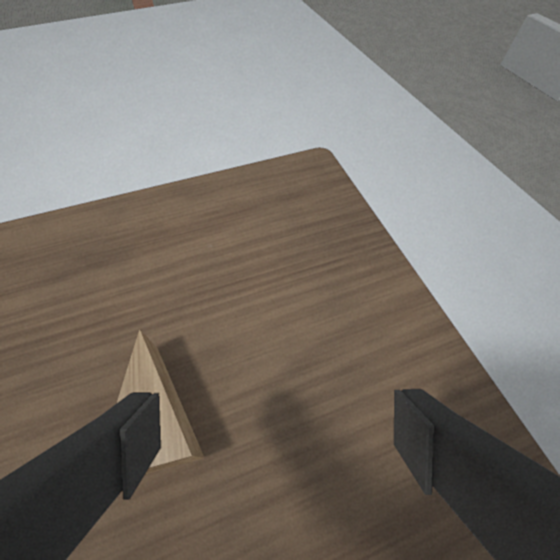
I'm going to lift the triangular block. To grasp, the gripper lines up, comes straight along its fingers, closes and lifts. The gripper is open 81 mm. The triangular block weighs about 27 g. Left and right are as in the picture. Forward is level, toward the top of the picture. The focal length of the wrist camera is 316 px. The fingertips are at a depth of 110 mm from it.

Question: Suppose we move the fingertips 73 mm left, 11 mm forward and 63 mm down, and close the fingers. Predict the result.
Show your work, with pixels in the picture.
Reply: Open fingertips: (66, 414) and (218, 412)
Their height above the table: 13 mm
Way in: clear.
The fingers overlap it by 27 mm from their tips.
Width at the pads: 40 mm
Once gripped, the pads press on it about 15° from head-on.
Weight: about 27 g
Center of mass: (151, 419)
The pads can hold that.
Answer: It's held firmly, and lifts cleanly.
